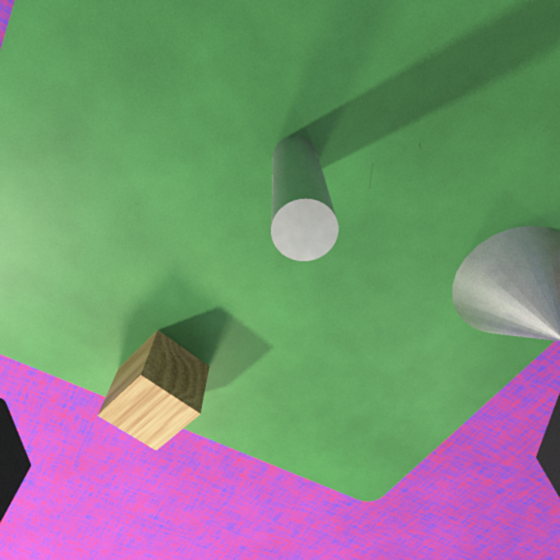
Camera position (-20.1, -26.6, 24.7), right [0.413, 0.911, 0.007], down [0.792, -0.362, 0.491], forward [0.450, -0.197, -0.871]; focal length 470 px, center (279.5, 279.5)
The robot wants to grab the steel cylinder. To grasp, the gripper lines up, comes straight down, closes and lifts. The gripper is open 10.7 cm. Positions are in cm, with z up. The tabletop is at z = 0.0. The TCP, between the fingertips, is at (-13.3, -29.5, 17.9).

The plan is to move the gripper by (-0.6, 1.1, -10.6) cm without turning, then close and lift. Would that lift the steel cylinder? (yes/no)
yes
